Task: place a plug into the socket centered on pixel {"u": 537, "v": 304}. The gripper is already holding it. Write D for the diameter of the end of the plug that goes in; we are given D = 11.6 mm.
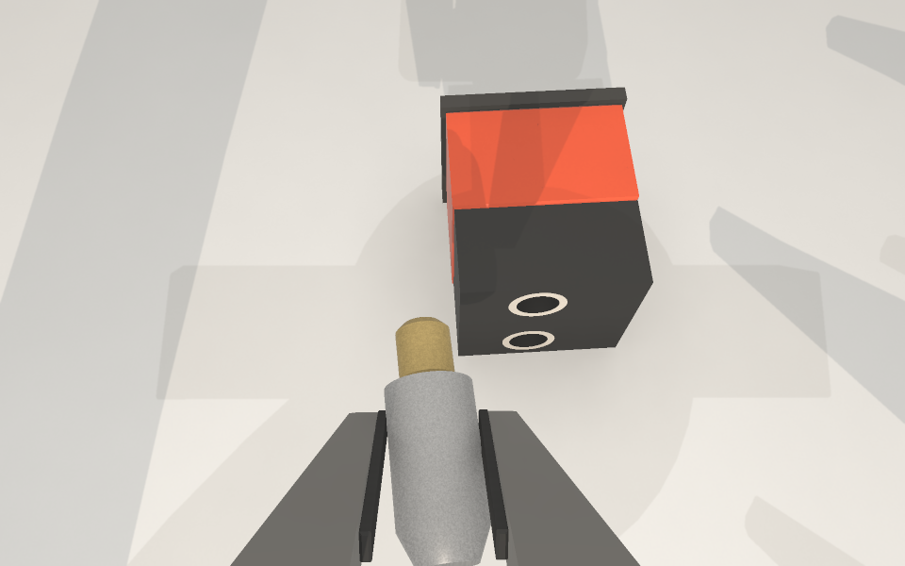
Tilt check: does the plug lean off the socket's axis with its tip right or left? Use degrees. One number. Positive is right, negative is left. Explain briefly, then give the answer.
Tip at (421, 324)
30 mm back along its center line: (437, 464)
If it were straight, that would be at (428, 466)
The difference has a component of 9.3 px right
At about 5.07 px/mm, that's 9.3 / 5.07 = 1.8 mm
Its tail end leans asin(1.8 / 30) = 3° that way, so its tip points left
Answer: -3

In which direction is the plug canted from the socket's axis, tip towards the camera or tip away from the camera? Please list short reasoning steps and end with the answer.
Tip at (421, 324)
30 mm back along its center line: (437, 464)
If it were straight, that would be at (428, 466)
The difference has a component of 1.0 px towards the camera
At about 1.1 px/mm, that's 1.0 / 1.1 = 0.9 mm
Its tail end leans asin(0.9 / 30) = 2° that way, so its tip points away from the camera
Answer: Away

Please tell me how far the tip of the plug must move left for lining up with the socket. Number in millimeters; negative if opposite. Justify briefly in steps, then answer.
Tip at (421, 324), socket at (537, 304)
Gap along the axis ≈ 22.7 mm
Pushed straight in, it lands at (417, 231)
Its miss has a component of 112.4 px left
Scale that way ≈ 3.92 px/mm
Offset = 112.4 / 3.92 = 28.7 mm
Answer: -28.7

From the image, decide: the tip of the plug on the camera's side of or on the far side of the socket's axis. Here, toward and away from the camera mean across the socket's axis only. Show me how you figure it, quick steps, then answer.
Tip at (421, 324), socket at (537, 304)
Gap along the axis ≈ 22.7 mm
Pushed straight in, it lands at (417, 231)
Its miss has a component of 82.7 px towards the camera
Scale that way ≈ 1.67 px/mm
Offset = 82.7 / 1.67 = 49.5 mm
Answer: Camera's side

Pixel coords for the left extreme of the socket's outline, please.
(516, 306)

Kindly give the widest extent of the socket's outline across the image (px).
43 px

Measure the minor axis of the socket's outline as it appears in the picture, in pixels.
16 px

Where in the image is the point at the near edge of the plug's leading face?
(419, 317)

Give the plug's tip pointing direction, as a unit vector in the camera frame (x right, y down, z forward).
[-0.12, -0.89, 0.45]

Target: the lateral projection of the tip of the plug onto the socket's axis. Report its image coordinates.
(546, 381)
